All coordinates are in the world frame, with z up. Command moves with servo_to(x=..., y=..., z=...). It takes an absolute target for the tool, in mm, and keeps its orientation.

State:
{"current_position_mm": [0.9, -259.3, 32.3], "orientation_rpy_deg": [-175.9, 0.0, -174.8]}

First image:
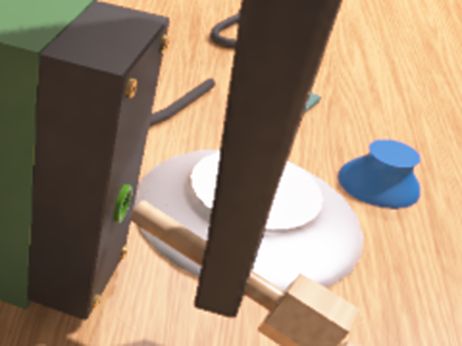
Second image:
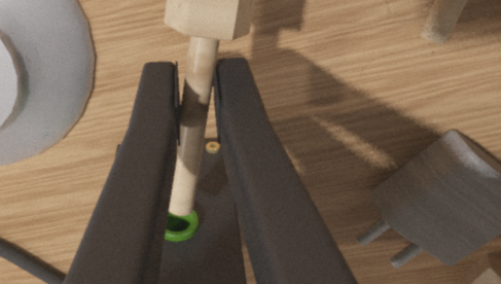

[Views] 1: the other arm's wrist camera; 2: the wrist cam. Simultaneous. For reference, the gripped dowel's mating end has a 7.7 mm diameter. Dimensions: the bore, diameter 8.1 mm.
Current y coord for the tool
-259.3
